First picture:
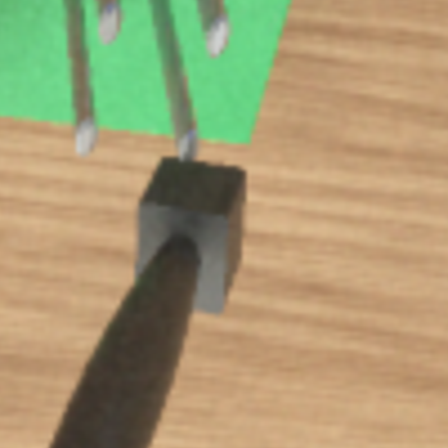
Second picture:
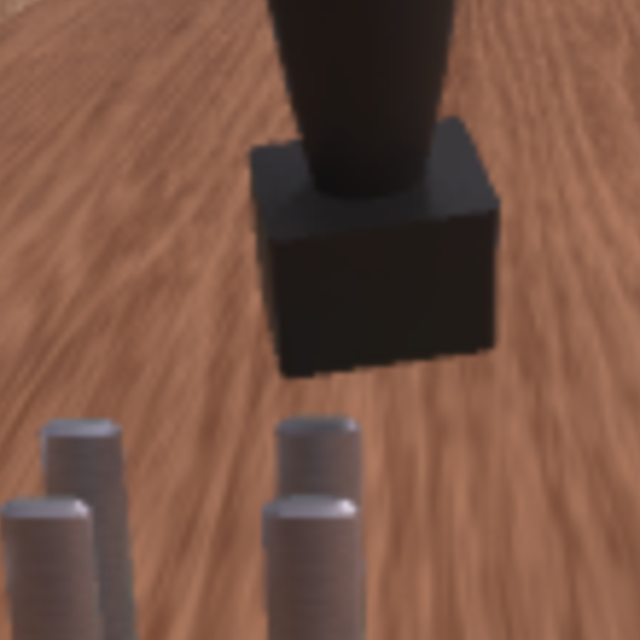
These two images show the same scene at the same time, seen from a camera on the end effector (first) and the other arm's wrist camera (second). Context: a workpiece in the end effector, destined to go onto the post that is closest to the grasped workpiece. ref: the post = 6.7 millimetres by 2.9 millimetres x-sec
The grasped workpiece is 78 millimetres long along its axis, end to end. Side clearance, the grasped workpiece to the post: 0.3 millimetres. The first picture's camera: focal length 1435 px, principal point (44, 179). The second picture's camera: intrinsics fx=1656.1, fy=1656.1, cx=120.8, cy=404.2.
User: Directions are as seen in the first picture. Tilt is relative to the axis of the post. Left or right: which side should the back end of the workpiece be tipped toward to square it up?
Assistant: Right

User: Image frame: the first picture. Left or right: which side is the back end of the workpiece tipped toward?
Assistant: Left

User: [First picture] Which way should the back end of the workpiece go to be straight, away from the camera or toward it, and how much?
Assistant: Away from the camera, 8 degrees.

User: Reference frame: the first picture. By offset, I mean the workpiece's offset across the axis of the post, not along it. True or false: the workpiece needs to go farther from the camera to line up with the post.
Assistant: False

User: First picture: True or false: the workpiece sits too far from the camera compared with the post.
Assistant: True

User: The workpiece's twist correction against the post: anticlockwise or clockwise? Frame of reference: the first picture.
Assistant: The twist correction is clockwise.

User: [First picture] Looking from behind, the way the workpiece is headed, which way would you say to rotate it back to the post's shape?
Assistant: Clockwise.

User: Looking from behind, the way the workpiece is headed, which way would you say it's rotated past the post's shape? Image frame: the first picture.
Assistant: Counterclockwise.
